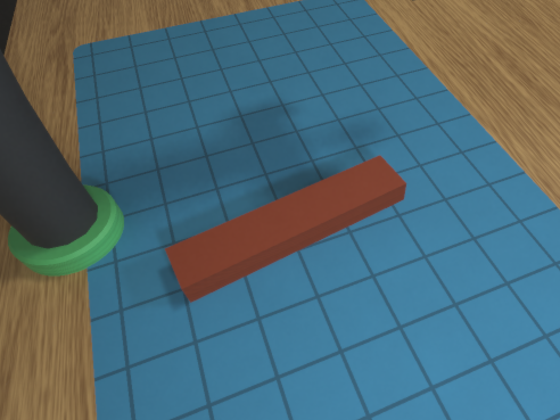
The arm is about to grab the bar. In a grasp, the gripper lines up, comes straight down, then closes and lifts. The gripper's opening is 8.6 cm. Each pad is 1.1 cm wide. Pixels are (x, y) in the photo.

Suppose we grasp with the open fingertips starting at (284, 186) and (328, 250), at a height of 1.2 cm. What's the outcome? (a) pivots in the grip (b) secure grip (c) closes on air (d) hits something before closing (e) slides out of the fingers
b
